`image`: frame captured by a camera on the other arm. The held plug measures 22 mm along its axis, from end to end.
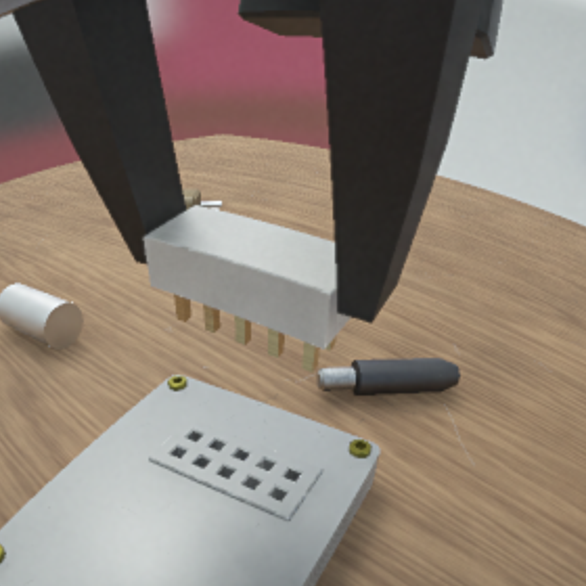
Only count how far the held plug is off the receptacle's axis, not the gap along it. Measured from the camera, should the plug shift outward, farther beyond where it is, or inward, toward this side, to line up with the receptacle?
Outward
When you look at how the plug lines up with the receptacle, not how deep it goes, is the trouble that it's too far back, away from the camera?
No
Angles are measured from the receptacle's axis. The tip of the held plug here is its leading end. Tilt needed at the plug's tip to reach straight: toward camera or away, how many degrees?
Toward, 9°
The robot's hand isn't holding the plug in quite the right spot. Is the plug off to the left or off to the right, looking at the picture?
It's off to the right.
